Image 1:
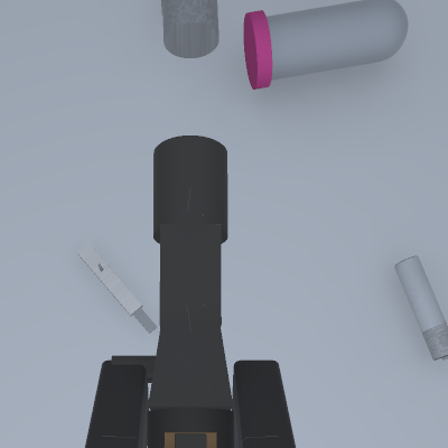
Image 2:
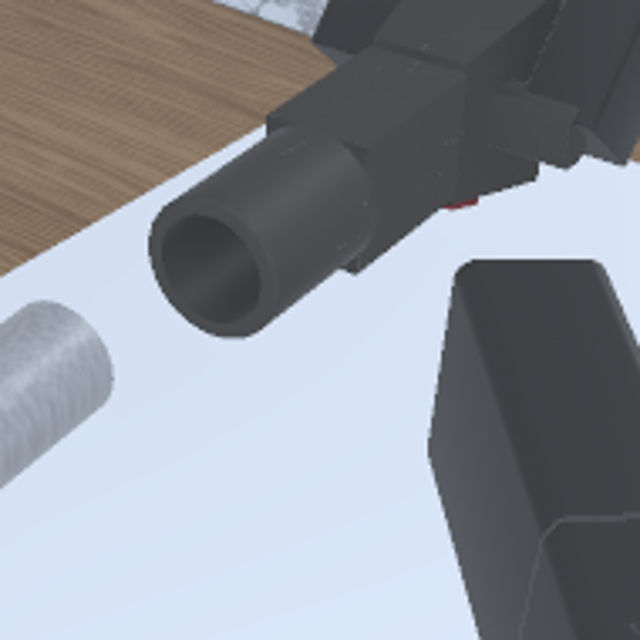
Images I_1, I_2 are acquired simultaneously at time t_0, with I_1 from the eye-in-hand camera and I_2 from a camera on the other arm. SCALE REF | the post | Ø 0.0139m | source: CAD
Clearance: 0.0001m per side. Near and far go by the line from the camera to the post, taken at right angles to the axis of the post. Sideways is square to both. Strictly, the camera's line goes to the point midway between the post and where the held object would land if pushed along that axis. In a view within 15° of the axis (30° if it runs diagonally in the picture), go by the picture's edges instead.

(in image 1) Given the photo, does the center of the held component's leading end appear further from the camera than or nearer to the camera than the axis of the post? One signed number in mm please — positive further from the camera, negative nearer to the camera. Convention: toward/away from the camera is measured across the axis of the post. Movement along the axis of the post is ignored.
2
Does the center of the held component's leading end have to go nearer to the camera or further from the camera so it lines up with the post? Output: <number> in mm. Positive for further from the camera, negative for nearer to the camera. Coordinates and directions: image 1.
-2
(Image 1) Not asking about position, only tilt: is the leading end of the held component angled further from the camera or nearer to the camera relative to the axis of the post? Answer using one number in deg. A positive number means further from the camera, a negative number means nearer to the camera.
0
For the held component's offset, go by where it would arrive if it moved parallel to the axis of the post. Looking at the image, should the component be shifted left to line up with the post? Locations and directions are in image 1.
No
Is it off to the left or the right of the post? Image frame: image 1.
left
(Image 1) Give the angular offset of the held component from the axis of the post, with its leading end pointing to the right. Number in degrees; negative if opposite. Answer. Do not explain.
2
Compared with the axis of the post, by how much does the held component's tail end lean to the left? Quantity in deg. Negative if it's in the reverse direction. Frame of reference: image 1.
2
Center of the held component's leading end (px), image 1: (190, 153)
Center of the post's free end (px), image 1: (191, 41)
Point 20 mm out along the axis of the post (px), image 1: (194, 117)
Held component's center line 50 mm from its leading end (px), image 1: (190, 350)
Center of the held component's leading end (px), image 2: (210, 269)
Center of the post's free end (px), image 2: (61, 357)
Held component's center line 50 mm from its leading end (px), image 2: (430, 109)
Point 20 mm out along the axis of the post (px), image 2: (164, 277)
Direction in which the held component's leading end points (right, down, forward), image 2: [-0.65, 0.46, -0.61]
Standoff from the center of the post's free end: 28 mm
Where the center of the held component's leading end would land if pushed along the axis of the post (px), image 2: (70, 380)
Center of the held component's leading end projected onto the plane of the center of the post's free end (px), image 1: (186, 47)
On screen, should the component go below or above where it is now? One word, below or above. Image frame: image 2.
above
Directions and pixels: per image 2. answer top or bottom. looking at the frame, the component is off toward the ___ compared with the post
bottom
